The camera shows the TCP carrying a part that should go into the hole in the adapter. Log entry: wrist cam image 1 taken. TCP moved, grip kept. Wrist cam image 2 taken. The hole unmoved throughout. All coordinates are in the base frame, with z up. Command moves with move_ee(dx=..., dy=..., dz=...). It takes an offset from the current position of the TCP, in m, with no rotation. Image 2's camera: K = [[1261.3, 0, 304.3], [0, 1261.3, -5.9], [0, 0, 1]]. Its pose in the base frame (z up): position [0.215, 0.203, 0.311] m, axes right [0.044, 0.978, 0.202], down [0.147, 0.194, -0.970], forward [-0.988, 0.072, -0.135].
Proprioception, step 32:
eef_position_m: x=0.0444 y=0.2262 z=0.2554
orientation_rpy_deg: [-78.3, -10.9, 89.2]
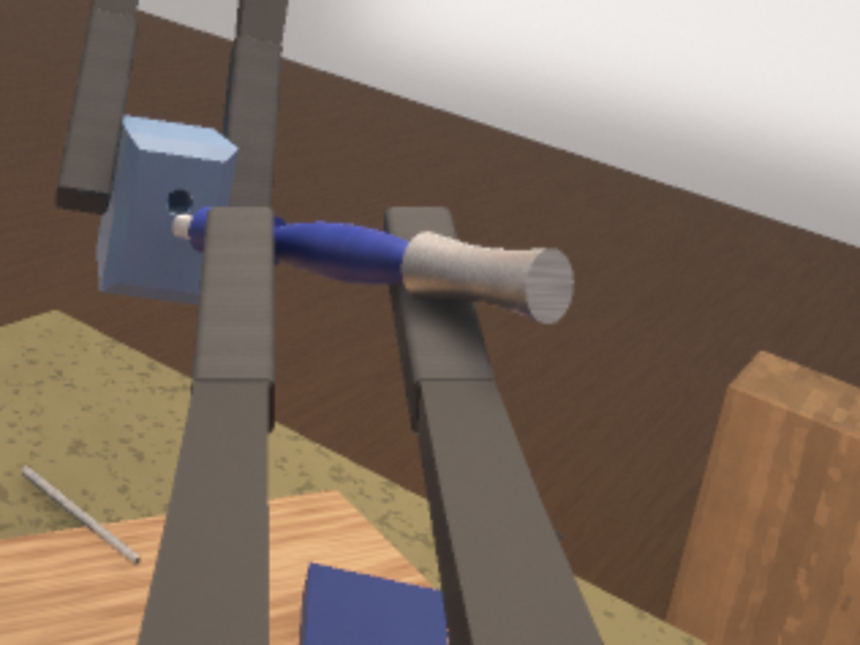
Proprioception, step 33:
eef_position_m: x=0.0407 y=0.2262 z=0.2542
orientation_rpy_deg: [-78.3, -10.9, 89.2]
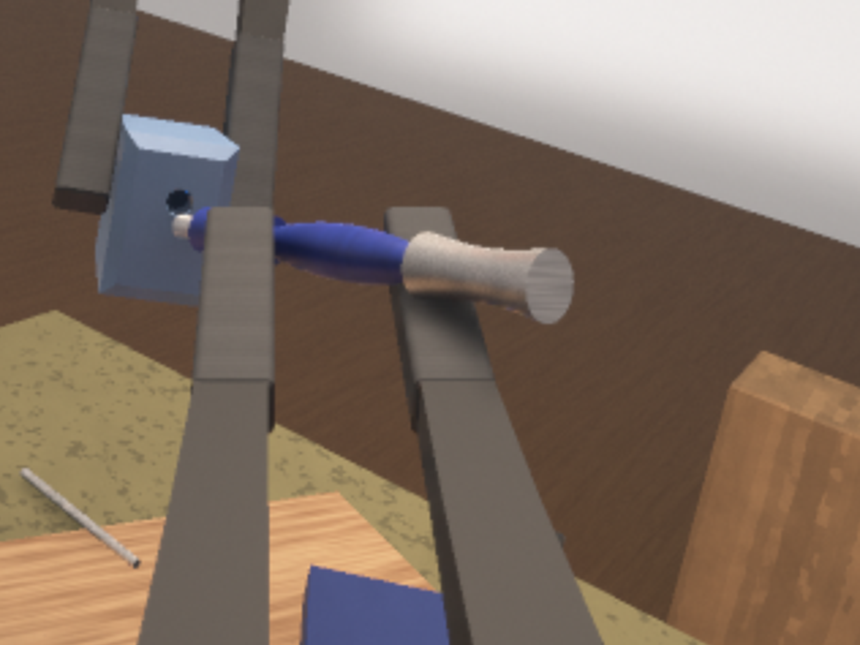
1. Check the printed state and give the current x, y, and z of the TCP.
x=0.0407 y=0.2262 z=0.2542

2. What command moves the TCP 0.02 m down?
move_ee(dx=0.0000, dy=0.0000, dz=-0.0200)

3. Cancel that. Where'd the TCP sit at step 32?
x=0.0444 y=0.2262 z=0.2554
